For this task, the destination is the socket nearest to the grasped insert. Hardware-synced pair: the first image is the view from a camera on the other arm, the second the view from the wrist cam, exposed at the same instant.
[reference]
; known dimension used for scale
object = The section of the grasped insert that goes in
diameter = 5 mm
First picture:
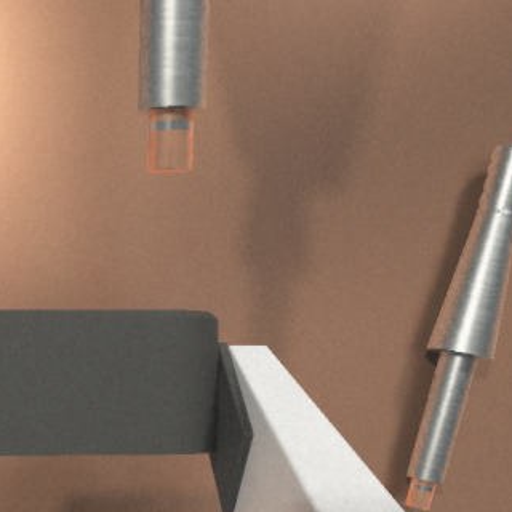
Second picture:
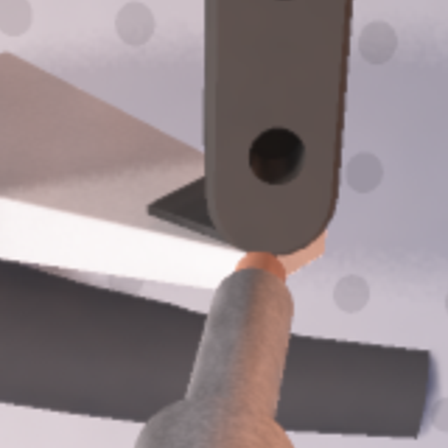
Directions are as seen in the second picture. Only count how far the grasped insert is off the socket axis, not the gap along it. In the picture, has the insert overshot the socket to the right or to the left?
It has overshot to the left.
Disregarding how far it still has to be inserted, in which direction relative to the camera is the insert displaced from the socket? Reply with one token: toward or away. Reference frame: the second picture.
away
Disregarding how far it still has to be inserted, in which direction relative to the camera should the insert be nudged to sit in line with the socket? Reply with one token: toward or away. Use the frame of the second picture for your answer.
toward
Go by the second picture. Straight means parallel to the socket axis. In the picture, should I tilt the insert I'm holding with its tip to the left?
Yes
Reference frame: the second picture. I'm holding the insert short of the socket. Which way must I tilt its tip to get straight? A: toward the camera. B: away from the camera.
A
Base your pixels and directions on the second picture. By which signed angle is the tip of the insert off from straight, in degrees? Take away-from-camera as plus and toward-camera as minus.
+2°
